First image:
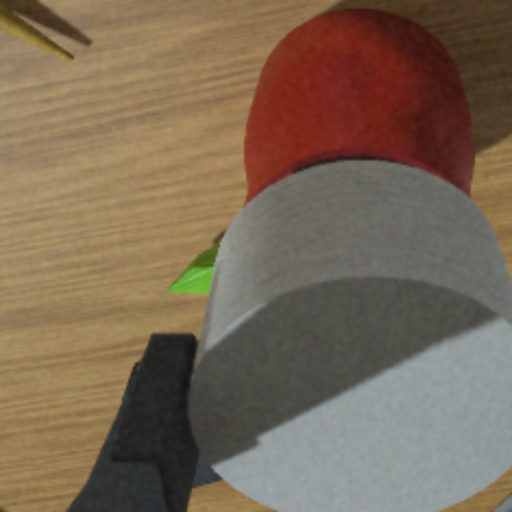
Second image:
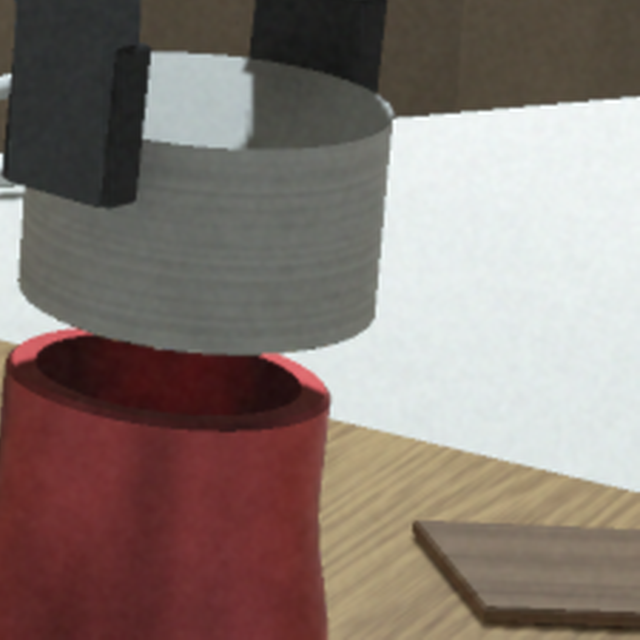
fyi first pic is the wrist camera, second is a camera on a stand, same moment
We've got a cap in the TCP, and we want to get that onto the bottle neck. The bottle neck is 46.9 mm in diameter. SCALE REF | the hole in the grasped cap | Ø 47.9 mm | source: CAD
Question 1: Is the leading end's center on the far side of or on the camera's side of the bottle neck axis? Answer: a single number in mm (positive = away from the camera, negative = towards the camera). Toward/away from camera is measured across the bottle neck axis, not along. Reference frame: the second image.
-2.4
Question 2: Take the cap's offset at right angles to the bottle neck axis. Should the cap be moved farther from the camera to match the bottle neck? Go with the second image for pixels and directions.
Yes
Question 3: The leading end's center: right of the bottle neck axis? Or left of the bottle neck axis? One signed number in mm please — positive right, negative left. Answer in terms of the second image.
+2.8
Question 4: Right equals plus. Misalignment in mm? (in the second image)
2.8 mm
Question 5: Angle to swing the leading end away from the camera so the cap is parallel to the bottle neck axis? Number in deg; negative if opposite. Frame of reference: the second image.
-2
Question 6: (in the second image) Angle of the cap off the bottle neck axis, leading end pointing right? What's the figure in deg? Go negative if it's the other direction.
+1
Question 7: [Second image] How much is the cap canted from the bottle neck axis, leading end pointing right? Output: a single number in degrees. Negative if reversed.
+1
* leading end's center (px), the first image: (360, 282)
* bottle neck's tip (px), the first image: (358, 256)
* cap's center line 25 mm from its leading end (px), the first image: (365, 390)
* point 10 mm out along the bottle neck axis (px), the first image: (357, 289)
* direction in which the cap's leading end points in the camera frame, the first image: [-0.04, -0.51, 0.86]
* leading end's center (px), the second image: (195, 297)
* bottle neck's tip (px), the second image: (168, 372)
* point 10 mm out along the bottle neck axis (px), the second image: (174, 306)
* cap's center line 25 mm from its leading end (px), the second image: (208, 130)
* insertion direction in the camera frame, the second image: [-0.06, 0.98, 0.21]
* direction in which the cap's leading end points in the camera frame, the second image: [-0.03, 0.97, 0.24]
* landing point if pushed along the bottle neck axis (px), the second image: (186, 380)
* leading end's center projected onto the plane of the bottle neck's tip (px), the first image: (360, 240)
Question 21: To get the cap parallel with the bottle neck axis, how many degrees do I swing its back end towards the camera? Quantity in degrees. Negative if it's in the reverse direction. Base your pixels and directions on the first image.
0
